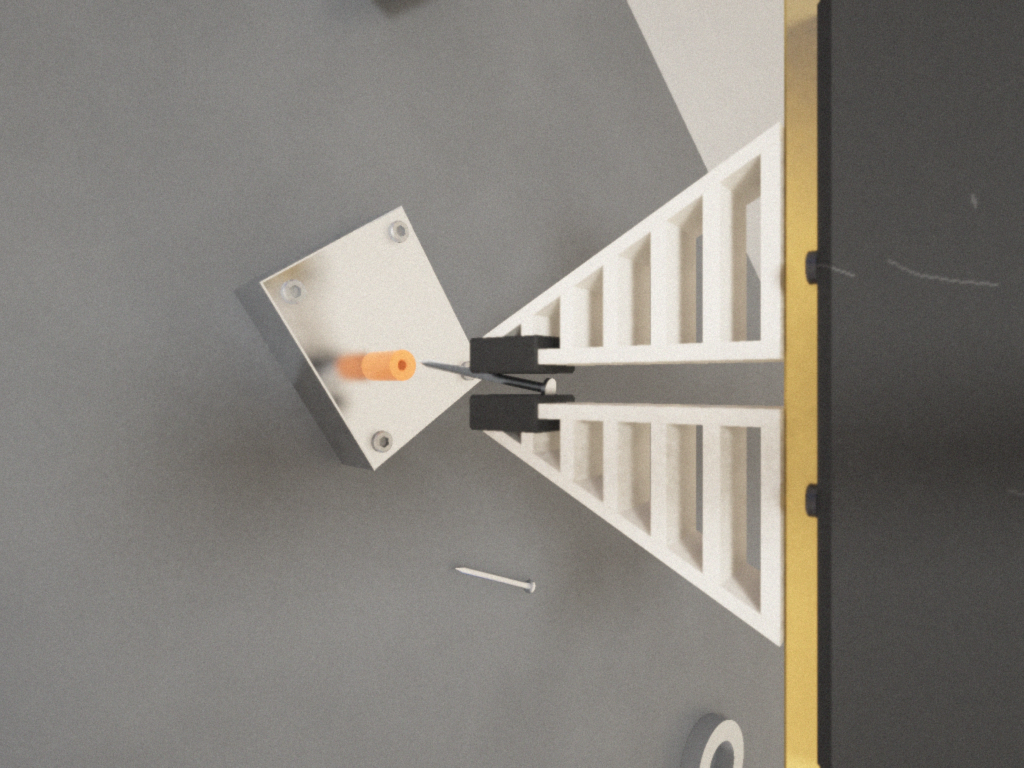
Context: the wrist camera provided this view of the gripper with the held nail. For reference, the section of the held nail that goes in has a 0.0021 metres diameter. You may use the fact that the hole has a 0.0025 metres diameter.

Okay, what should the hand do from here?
Swing the held nail's back end 11° toward the top of the picture and 15° toward the viewer, pivoting on its tip. Move the held nail 0.0008 m toward the bottom of the picture. Then slide it straight in.
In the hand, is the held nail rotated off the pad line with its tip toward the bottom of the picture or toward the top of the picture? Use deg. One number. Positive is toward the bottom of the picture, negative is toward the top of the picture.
-10
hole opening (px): (403, 365)
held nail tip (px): (418, 361)
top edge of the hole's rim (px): (402, 360)
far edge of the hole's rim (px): (407, 365)
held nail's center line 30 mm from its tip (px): (524, 384)
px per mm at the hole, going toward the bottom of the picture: 4.1
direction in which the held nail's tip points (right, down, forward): [-0.84, -0.18, 0.52]
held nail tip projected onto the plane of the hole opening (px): (402, 362)
